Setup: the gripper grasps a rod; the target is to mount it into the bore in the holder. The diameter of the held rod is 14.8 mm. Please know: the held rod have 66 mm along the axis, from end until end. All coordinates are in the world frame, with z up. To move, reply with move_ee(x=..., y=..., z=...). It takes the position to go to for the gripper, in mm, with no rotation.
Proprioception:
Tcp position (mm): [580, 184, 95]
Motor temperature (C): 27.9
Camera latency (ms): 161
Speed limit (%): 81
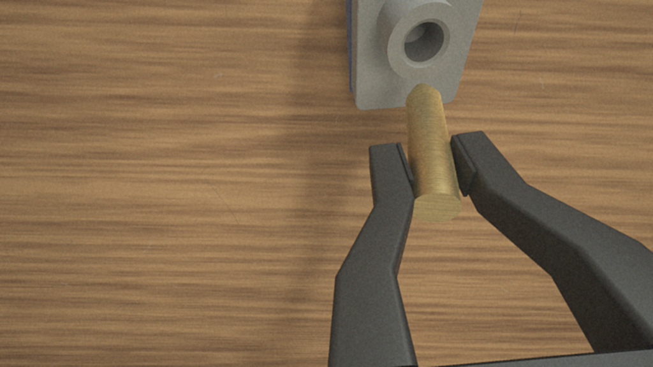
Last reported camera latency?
161 ms
